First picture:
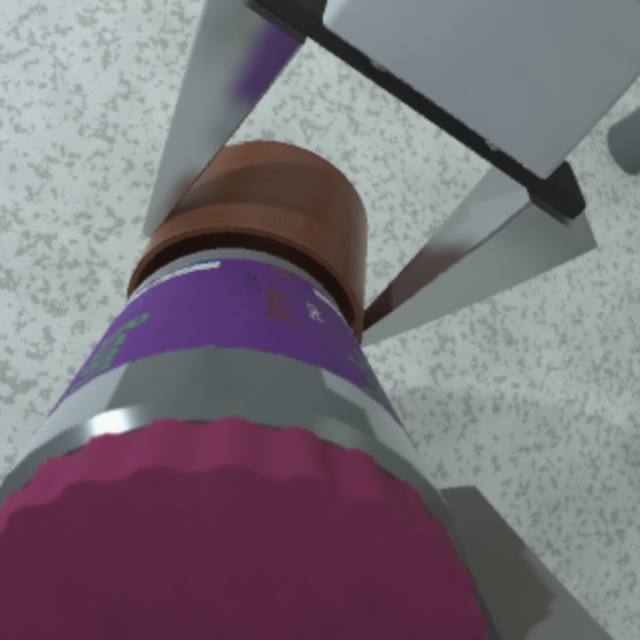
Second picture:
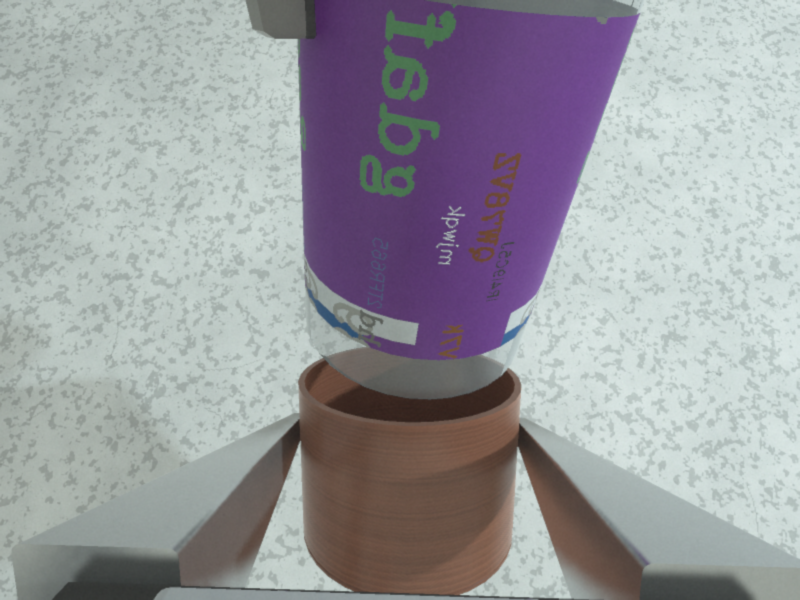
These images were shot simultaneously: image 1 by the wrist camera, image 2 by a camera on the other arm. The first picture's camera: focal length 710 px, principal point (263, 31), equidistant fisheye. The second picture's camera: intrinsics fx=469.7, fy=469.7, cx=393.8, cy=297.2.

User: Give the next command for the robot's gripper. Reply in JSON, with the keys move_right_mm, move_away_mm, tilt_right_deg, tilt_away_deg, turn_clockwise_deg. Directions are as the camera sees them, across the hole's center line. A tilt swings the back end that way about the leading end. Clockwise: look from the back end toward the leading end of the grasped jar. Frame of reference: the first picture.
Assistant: {"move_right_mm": 0.0, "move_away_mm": 2.4, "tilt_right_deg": -4, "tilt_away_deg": 27, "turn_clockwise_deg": 0}
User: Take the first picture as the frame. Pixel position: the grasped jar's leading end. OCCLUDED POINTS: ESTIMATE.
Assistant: (231, 362)
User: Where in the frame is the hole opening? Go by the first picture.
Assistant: (242, 323)
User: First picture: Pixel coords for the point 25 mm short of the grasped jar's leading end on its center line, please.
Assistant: (229, 397)
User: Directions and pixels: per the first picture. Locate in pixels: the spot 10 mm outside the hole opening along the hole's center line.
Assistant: (235, 347)
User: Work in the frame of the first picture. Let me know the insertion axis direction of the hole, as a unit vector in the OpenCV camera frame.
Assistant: [0.15, -0.31, 0.94]
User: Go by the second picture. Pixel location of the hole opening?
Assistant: (409, 375)
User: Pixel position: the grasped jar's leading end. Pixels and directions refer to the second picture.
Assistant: (412, 320)
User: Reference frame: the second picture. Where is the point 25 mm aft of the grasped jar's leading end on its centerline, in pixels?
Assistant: (423, 249)
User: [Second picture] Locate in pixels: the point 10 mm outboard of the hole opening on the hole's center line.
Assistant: (409, 344)
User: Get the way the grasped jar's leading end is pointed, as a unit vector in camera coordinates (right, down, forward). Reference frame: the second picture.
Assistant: [-0.09, 0.78, 0.62]
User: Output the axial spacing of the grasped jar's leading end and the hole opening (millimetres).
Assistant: 18
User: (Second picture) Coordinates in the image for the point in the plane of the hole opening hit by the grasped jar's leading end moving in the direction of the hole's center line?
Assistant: (411, 378)
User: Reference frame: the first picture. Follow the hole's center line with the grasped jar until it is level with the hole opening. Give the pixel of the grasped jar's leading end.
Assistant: (243, 318)
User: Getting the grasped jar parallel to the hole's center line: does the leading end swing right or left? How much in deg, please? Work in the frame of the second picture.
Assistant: 6.1° right
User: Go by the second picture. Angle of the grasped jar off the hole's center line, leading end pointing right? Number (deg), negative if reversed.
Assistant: -6.1
